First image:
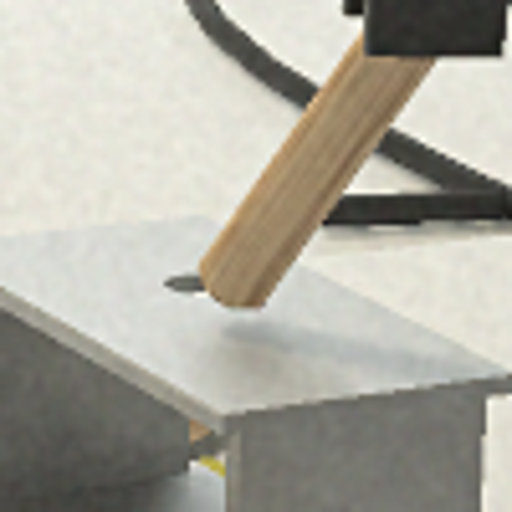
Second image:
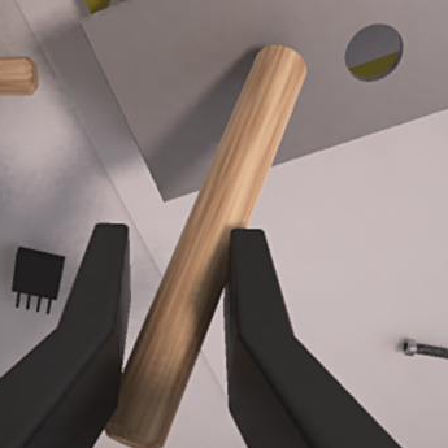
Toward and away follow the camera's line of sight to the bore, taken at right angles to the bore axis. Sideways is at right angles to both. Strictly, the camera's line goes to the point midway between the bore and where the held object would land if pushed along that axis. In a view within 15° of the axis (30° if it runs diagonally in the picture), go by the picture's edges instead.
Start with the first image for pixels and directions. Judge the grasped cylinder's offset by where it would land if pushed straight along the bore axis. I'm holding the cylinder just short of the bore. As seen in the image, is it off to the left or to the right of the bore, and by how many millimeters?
To the right, 2.3 mm
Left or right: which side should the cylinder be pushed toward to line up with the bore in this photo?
left
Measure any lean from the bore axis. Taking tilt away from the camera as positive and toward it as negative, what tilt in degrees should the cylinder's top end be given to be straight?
+18°
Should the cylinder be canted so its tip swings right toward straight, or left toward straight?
Right
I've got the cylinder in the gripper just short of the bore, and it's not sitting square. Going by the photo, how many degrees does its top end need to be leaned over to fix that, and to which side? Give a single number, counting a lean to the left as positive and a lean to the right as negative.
28°
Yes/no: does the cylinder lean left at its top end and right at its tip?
no
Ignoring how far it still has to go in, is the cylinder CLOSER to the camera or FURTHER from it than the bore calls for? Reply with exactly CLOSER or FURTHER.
CLOSER
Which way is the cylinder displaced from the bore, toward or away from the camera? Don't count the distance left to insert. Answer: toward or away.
toward
